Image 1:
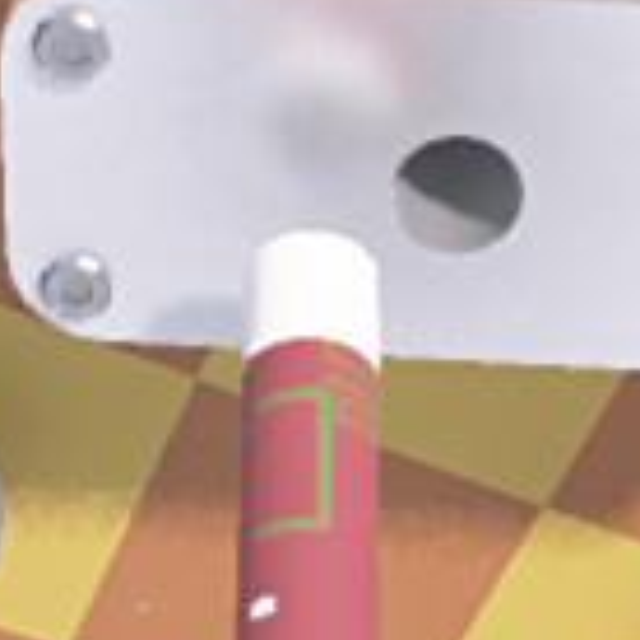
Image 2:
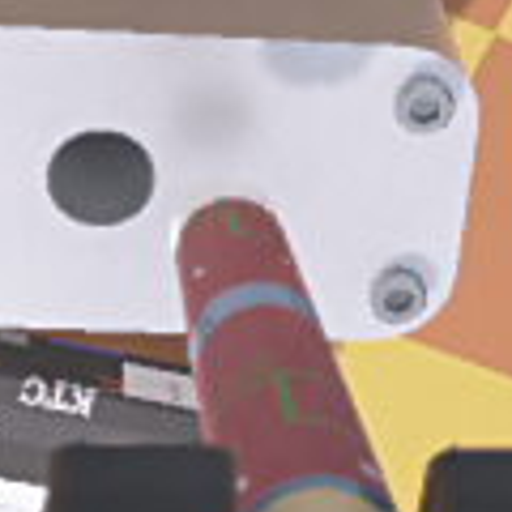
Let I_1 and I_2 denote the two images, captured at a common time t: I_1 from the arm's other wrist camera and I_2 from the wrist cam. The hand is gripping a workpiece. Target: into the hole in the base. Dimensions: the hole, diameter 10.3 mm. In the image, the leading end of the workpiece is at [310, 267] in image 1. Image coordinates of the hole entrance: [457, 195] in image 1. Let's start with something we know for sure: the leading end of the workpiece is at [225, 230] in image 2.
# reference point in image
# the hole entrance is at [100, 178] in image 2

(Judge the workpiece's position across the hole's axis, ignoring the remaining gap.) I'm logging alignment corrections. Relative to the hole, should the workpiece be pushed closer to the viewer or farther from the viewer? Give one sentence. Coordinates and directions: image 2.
It should be pushed closer to the viewer.
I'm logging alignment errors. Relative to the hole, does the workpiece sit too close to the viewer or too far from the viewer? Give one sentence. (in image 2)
It sits too far from the viewer.
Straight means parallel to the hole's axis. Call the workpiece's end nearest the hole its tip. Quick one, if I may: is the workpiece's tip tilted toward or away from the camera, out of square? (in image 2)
Away
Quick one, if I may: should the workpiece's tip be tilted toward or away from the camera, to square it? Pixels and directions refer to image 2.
Toward
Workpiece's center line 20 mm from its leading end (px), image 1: [308, 490]
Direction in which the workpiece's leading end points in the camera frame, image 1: [-0.01, -0.84, 0.54]
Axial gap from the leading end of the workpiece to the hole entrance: 10 mm
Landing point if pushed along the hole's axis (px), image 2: [218, 176]
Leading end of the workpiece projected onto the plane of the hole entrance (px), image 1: [313, 195]
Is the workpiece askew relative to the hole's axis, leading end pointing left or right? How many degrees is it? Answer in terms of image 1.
1° left
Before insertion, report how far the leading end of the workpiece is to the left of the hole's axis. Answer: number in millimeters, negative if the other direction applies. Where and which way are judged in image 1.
+11
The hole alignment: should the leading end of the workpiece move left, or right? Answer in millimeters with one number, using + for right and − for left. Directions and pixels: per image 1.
+11
